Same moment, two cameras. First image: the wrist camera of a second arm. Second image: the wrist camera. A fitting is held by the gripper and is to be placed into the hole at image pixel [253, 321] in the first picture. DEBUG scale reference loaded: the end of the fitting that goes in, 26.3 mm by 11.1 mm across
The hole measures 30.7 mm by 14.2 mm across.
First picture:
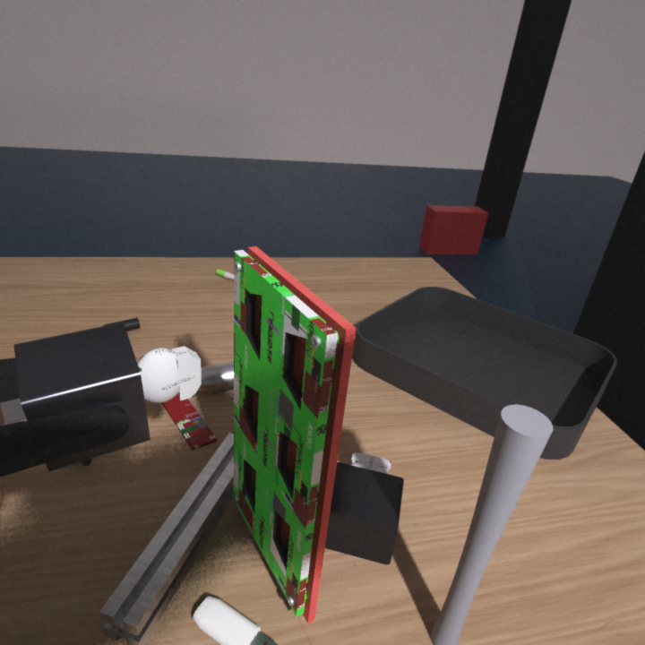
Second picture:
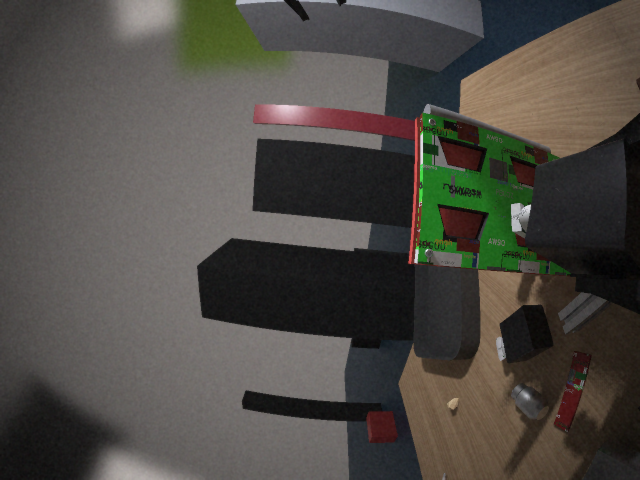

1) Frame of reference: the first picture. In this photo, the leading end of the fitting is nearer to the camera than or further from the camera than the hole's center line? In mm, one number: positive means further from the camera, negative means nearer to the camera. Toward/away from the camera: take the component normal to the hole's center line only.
12
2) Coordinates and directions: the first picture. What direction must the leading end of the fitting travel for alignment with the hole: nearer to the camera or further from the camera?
nearer
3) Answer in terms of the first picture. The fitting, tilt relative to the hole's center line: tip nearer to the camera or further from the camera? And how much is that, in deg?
nearer, 3°
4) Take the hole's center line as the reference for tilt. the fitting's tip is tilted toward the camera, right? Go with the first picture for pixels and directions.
yes
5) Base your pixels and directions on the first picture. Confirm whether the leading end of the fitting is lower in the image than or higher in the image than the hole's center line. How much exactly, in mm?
lower, 14 mm
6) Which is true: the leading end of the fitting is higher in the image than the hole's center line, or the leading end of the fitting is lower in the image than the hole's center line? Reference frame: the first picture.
lower
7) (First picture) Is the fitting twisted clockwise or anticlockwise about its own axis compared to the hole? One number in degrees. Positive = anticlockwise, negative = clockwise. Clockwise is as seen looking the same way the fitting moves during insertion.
-13
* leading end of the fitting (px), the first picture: (198, 366)
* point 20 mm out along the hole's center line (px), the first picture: (210, 330)
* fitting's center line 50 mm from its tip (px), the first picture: (75, 398)
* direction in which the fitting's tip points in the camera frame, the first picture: [0.87, -0.22, 0.44]
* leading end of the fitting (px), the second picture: (520, 227)
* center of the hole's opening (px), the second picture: (464, 223)
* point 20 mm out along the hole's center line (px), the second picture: (485, 219)
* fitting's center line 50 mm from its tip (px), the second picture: (611, 222)
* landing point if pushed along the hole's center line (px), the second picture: (491, 230)
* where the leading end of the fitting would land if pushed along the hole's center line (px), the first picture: (251, 354)
